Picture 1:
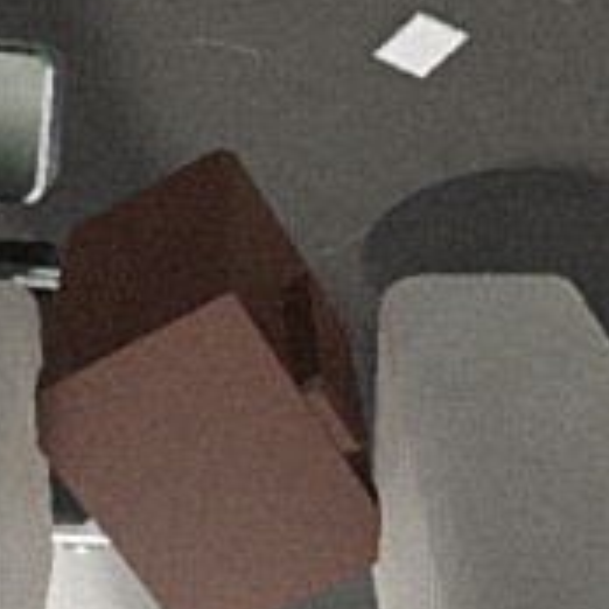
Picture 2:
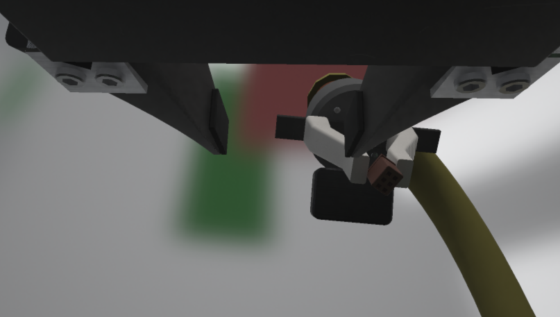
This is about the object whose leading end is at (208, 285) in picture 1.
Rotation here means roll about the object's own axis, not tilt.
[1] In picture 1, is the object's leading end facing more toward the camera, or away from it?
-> away
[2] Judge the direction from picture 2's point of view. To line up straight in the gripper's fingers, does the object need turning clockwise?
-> no
